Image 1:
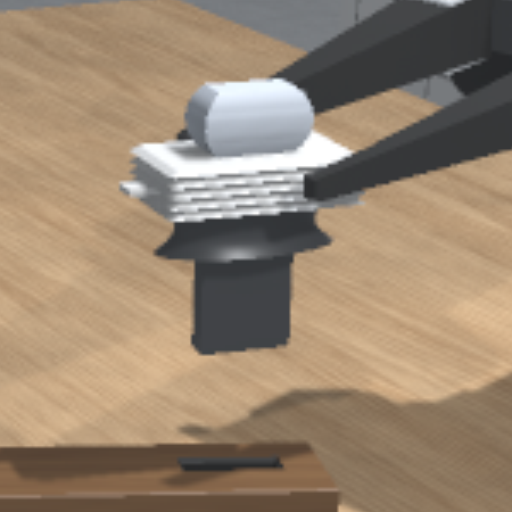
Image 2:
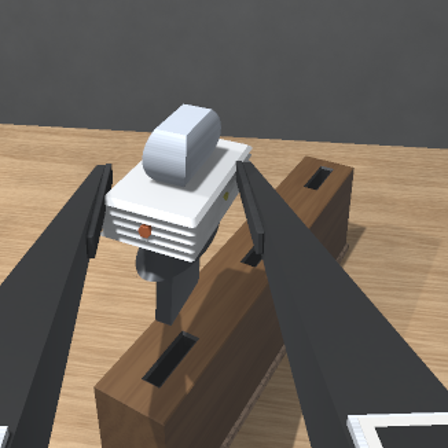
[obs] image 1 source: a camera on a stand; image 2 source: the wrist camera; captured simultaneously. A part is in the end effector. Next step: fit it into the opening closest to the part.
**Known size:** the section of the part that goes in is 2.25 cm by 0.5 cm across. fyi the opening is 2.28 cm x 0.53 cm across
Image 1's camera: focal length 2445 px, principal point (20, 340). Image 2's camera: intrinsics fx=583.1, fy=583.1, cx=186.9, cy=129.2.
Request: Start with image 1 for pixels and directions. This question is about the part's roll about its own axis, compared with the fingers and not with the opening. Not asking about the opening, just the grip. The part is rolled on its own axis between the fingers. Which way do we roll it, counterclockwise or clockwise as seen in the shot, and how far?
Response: Counterclockwise, 24°

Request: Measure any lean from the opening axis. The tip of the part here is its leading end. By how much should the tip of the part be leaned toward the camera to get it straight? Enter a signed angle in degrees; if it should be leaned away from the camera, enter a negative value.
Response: -2°

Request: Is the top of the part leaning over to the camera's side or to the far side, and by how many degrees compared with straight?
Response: To the far side, 2 degrees.

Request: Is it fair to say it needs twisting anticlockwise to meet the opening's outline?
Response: No

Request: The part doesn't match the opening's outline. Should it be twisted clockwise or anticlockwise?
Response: clockwise

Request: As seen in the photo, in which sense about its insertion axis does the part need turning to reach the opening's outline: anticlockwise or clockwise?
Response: clockwise

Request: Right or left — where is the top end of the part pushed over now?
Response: It is pushed over to the left.

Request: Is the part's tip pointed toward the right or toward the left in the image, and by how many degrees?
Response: Toward the right, 3°

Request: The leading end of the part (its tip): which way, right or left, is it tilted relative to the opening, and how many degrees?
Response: Right, 3°

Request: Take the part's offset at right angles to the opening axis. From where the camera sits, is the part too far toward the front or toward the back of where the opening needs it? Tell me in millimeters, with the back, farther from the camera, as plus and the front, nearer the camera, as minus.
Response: +5 mm
